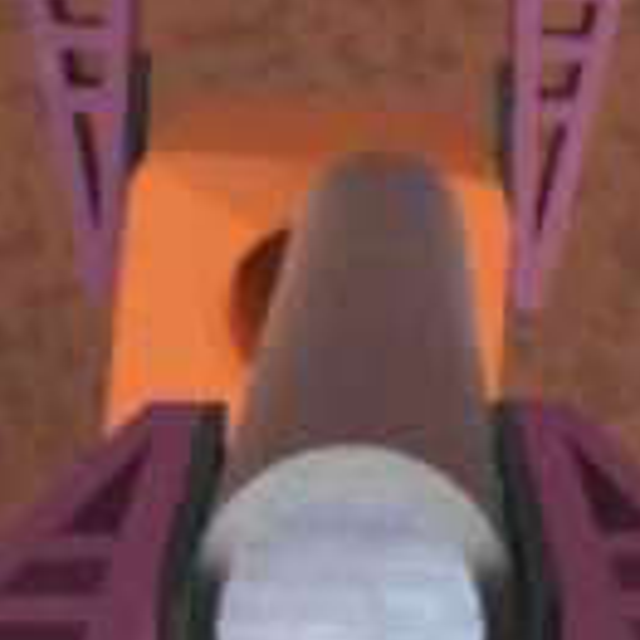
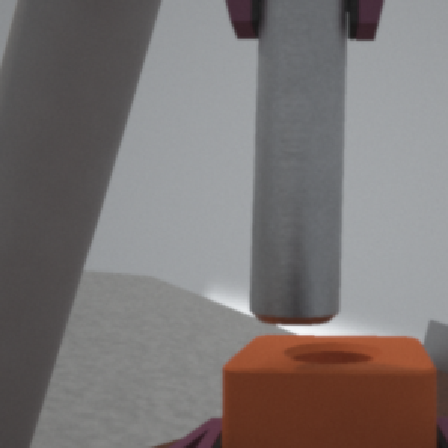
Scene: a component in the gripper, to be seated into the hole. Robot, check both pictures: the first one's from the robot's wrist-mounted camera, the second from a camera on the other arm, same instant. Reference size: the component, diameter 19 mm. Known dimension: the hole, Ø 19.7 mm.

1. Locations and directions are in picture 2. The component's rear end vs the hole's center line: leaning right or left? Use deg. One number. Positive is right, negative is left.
+1

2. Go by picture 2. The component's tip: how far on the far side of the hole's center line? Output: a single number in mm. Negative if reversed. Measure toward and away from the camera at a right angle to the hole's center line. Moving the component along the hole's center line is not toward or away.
-11.6

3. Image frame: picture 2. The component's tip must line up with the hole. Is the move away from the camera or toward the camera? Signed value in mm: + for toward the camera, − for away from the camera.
-11.6

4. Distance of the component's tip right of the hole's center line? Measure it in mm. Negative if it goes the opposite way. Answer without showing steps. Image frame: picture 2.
-8.6

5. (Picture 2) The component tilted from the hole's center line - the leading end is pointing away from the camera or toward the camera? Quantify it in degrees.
Away, 1°

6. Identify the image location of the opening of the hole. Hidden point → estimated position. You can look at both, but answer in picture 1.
[308, 313]

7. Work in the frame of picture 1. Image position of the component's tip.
[381, 232]

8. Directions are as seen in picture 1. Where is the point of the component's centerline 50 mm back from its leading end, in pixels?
[369, 386]

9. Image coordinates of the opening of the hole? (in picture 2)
[333, 352]

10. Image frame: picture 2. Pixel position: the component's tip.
[294, 319]

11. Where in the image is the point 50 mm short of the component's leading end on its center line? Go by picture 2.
[301, 85]

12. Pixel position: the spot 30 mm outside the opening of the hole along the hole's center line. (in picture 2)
[333, 223]

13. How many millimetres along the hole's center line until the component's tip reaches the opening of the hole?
9.2 mm

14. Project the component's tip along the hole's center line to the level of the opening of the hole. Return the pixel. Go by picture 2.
[294, 363]

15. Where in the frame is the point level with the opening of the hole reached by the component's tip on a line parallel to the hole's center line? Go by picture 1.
[381, 212]

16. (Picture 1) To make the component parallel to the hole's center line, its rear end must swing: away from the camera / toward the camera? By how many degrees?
Away, 1°
